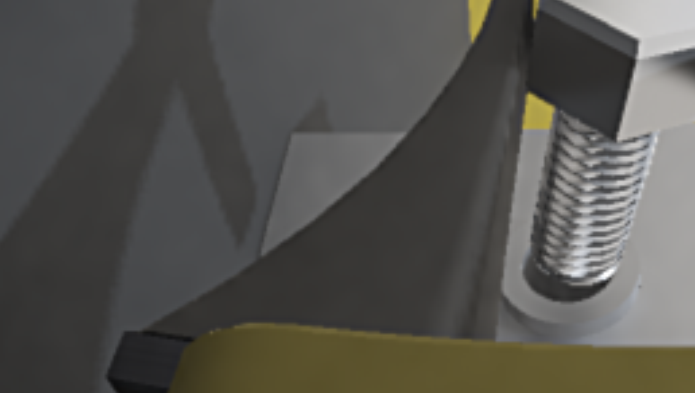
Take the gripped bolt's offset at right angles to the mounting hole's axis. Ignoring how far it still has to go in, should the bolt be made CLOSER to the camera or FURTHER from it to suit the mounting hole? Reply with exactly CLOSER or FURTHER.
FURTHER
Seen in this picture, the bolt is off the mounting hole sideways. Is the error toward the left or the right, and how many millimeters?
Toward the right, 1.4 mm
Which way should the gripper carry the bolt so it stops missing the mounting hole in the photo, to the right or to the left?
It should carry it to the left.
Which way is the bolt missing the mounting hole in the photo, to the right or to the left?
It's missing it to the right.
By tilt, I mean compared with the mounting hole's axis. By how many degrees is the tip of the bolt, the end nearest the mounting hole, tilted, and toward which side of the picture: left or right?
10° to the left
